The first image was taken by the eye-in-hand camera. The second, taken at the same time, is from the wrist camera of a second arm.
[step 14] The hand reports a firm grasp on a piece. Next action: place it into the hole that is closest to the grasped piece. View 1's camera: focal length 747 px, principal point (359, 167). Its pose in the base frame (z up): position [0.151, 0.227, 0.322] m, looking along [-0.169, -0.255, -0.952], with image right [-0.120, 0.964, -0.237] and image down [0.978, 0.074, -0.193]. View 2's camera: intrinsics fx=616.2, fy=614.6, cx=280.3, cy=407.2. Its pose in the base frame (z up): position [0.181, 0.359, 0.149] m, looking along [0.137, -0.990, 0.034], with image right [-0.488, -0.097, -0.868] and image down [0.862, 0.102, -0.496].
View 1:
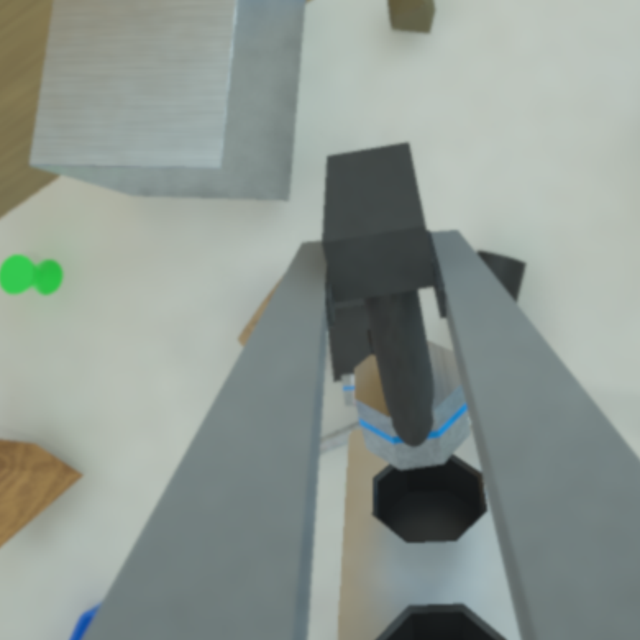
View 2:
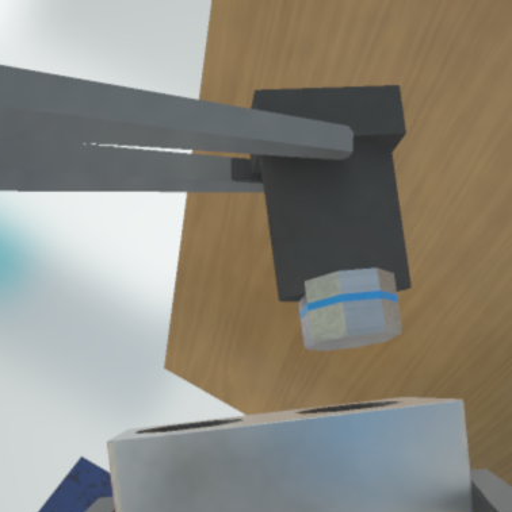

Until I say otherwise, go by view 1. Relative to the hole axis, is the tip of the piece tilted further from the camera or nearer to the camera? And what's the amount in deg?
Further, 1 degree

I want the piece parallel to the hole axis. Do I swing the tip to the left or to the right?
Left

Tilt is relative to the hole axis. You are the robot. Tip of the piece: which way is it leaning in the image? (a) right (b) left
a

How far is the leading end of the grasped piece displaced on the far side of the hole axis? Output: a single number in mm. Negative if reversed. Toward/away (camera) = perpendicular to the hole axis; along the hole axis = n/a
3.4

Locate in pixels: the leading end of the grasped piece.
(417, 428)

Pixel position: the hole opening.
(428, 493)

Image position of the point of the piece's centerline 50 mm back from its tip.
(380, 239)

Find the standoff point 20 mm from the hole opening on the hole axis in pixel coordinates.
(423, 426)

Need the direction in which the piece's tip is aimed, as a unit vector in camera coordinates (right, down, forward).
[0.18, 0.89, 0.41]

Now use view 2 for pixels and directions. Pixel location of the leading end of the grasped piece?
(352, 342)

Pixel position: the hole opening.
(348, 407)

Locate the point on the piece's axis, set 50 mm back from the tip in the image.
(326, 151)

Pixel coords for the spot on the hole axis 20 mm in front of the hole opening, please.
(339, 328)

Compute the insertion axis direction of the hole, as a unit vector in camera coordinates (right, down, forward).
[0.11, 0.99, 0.04]

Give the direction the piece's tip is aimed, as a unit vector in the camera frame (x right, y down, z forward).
[0.13, 0.99, -0.04]

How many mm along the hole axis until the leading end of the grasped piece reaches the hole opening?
16.3 mm

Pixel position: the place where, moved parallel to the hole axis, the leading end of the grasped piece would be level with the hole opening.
(359, 405)

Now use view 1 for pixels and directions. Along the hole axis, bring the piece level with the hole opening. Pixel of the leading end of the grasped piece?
(421, 482)

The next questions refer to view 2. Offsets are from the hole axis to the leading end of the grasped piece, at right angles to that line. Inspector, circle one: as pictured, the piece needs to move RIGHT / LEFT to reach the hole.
Left
